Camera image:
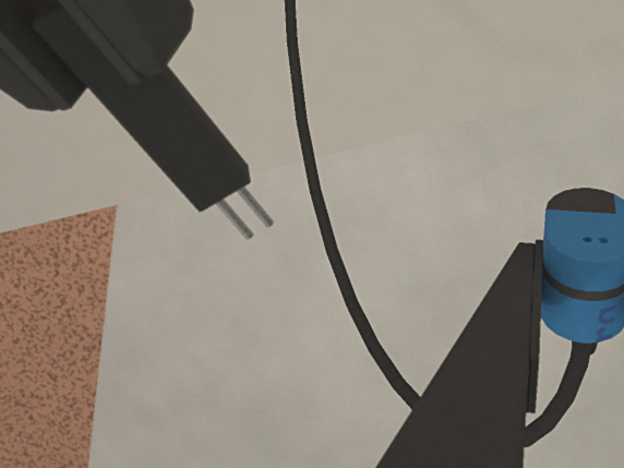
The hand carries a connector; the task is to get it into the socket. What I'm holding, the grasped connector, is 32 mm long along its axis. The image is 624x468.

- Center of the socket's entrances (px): (595, 239)
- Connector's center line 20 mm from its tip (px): (147, 97)
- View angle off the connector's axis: 59 deg
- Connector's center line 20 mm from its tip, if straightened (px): (240, 68)
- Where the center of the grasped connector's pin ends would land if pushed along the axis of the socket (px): (275, 357)
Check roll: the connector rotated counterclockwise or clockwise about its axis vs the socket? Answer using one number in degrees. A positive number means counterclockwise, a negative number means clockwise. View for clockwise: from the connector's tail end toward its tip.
24
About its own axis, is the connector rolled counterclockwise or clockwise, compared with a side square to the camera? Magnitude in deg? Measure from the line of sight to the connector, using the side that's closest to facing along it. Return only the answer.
Clockwise, 16 deg
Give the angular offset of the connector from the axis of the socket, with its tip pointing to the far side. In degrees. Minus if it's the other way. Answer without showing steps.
8
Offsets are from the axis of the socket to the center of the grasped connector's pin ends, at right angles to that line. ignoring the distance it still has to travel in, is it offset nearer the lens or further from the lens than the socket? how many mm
nearer the lens, 22.9 mm
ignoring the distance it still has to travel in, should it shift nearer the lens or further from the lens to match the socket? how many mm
further from the lens, 22.9 mm
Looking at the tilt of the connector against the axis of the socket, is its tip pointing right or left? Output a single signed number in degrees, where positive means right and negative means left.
25
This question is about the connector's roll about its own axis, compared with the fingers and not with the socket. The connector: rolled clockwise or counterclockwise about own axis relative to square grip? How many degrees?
Counterclockwise, 24 deg
